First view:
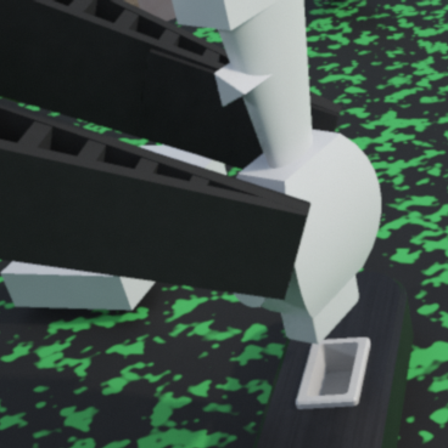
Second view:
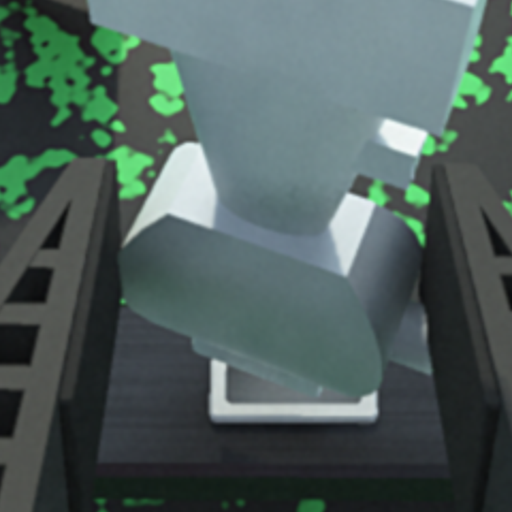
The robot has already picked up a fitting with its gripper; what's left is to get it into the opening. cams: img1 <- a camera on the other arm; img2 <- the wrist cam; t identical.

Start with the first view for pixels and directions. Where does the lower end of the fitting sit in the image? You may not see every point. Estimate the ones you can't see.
(324, 318)
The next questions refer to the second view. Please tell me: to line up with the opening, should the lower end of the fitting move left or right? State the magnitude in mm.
3.6 mm right
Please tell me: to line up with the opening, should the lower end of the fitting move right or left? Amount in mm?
3.6 mm right
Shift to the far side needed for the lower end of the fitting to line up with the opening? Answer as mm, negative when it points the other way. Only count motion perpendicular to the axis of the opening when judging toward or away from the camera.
0.6
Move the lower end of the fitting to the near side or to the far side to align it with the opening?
Far side
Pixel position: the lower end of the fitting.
(264, 351)
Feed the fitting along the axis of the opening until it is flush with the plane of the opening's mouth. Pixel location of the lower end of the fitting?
(264, 379)
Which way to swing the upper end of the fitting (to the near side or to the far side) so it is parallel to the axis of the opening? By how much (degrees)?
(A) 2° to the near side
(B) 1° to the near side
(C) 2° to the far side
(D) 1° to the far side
A
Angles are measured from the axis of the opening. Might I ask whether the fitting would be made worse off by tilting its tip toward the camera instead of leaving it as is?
Yes
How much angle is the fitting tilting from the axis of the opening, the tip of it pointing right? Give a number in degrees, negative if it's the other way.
-1
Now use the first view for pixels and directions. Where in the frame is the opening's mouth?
(333, 368)
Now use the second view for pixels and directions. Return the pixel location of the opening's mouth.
(293, 374)
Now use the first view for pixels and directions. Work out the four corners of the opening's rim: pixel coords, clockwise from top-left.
(320, 344), (359, 341), (347, 394), (305, 396)
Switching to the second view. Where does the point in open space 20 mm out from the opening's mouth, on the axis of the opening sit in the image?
(296, 309)
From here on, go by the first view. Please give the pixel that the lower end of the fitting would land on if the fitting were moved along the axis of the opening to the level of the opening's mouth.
(333, 357)
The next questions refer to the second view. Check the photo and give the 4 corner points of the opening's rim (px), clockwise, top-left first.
(226, 345), (360, 346), (362, 404), (224, 404)
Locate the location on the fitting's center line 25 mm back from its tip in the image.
(269, 251)
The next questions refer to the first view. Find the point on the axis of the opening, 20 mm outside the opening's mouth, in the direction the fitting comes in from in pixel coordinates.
(312, 277)
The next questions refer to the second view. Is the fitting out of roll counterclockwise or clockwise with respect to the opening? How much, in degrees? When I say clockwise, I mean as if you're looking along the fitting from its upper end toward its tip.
21° clockwise
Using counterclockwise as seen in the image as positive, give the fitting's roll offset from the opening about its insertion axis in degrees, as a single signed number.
-21
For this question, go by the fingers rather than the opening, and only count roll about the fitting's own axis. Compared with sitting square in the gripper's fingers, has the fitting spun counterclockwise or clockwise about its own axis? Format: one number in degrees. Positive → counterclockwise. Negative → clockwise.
-21
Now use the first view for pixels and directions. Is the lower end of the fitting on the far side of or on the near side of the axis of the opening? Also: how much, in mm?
3.7 mm to the far side
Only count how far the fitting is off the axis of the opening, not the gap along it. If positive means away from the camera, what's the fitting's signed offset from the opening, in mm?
+3.7 mm
